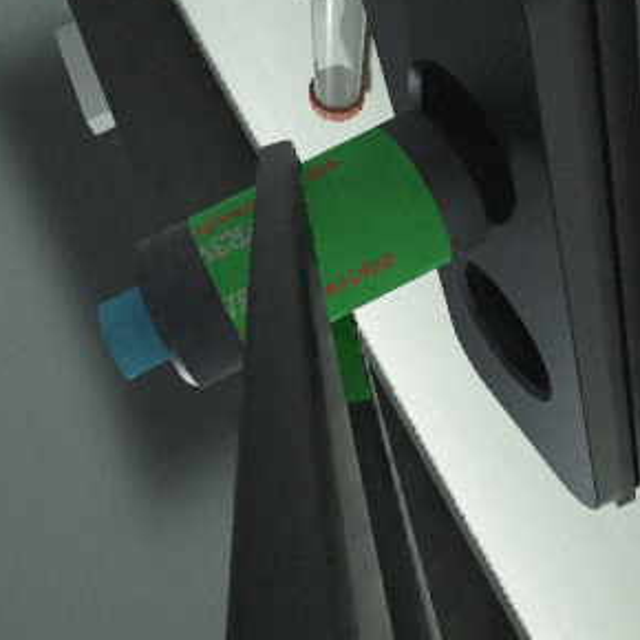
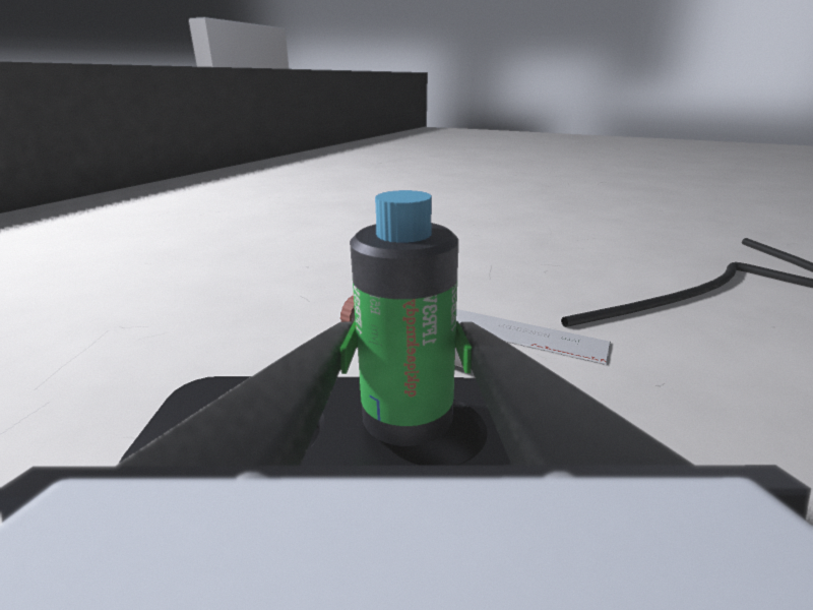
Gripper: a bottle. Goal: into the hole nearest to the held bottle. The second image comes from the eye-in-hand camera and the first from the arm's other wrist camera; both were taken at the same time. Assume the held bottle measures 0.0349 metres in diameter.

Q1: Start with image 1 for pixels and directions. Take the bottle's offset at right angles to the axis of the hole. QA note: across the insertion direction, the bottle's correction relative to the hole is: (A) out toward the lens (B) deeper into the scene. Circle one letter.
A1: A
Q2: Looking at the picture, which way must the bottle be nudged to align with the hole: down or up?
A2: Up
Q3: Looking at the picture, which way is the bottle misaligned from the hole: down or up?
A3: Down
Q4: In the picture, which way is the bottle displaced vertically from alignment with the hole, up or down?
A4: Down
